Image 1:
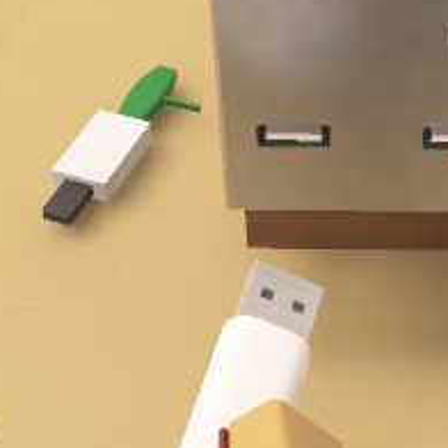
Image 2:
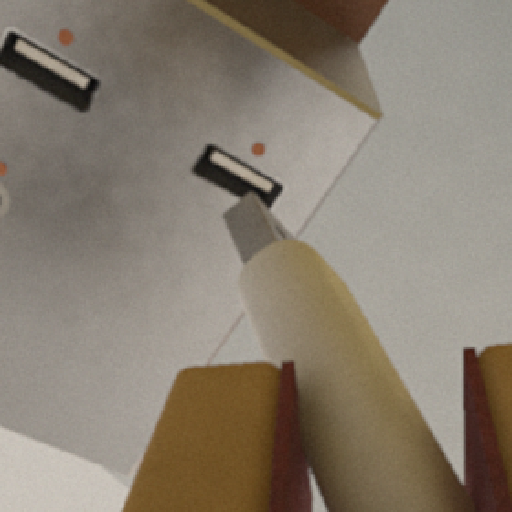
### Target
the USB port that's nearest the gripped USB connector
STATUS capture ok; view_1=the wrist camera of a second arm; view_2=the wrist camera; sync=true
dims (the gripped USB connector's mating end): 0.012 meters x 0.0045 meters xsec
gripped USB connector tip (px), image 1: (287, 279)
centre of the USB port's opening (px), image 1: (293, 136)
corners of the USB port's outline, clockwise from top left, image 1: (255, 124), (329, 125), (329, 147), (257, 146)
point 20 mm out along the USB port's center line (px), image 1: (288, 216)
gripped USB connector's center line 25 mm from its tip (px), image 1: (244, 410)
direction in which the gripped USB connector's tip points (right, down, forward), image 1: [0.20, -0.72, 0.67]
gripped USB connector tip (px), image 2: (266, 235)
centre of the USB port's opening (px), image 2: (239, 178)
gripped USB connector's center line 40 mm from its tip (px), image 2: (383, 470)
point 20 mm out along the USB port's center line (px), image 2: (239, 244)
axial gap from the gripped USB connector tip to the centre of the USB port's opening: 2.8 cm
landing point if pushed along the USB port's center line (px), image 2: (262, 143)
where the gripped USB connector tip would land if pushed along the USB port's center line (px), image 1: (293, 163)
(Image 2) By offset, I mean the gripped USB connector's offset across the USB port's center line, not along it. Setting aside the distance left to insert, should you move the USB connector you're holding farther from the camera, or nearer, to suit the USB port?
Farther
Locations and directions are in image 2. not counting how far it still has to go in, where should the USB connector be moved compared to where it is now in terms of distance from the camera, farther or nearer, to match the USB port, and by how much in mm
farther, 5 mm
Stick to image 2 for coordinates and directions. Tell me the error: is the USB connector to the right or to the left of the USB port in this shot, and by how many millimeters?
To the right, 3 millimeters
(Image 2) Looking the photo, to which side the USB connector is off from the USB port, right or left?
Right
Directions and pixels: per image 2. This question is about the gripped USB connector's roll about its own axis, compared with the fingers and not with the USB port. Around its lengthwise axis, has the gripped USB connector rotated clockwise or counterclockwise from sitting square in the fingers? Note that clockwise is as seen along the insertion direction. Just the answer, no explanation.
counterclockwise
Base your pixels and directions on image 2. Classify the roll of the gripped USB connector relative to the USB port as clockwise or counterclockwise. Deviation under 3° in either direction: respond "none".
clockwise
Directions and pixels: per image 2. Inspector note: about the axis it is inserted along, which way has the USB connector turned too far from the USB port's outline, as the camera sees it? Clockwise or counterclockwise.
clockwise
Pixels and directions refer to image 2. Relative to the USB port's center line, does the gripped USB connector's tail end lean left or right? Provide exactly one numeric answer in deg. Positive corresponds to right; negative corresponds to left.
+13
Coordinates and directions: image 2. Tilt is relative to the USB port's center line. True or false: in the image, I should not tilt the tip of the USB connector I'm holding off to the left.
True
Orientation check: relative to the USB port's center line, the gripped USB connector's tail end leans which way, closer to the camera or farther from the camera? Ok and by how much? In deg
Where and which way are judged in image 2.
farther, 3°
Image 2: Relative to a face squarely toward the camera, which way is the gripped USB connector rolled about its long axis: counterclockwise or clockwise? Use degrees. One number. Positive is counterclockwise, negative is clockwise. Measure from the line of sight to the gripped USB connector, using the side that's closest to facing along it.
+14
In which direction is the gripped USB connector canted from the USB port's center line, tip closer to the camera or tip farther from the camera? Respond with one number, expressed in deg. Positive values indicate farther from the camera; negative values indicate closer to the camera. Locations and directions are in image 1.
-5
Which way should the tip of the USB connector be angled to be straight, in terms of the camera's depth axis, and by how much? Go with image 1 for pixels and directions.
Away from the camera, 5°
